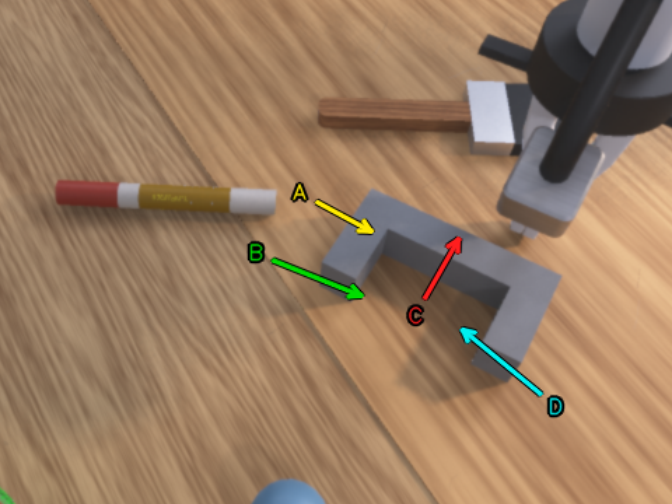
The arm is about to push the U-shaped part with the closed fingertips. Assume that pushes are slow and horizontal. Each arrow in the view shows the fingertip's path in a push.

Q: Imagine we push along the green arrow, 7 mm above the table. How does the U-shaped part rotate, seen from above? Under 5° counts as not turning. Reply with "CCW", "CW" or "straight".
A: CCW
